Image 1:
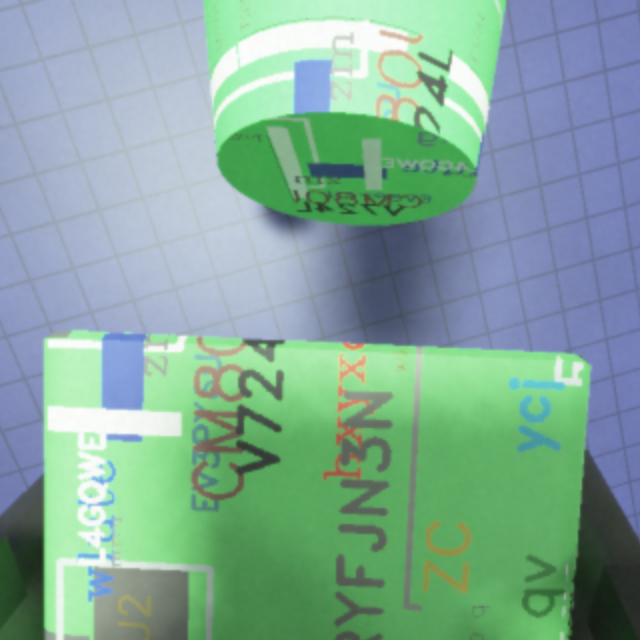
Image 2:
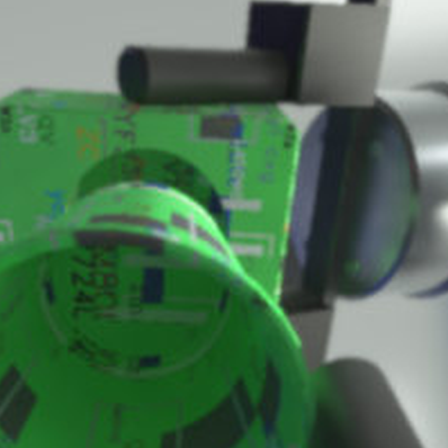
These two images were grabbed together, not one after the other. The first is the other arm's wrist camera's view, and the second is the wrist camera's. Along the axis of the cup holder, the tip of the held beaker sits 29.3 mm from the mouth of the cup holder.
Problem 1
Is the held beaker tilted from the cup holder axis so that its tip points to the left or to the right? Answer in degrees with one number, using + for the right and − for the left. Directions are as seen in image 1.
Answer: 0
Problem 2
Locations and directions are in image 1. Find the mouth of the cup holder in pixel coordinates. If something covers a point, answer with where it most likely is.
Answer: (342, 375)
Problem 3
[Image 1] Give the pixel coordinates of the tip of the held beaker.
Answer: (348, 180)
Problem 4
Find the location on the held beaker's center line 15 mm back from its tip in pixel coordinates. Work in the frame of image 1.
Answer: (352, 76)
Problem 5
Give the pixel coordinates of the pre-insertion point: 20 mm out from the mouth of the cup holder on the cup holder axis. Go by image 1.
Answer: (347, 243)
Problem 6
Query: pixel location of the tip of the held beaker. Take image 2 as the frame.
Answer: (138, 276)
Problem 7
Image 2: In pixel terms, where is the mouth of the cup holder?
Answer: (145, 235)
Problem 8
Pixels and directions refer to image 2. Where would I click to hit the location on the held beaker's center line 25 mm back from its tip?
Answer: (129, 324)
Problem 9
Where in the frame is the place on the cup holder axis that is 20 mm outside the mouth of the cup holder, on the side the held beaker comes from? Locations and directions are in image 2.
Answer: (141, 261)
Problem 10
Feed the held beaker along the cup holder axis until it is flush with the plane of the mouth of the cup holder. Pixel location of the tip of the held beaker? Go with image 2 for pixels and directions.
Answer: (145, 236)
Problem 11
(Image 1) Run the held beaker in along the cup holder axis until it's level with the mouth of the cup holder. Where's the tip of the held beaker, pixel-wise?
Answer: (340, 375)
